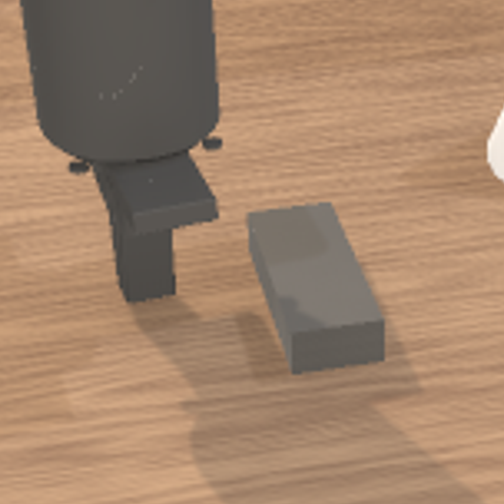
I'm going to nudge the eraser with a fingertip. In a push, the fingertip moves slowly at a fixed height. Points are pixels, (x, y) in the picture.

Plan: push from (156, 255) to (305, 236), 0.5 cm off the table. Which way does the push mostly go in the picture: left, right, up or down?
right

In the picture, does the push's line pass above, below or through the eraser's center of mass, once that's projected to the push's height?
Above it

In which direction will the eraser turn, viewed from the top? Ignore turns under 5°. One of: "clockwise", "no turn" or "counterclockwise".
clockwise
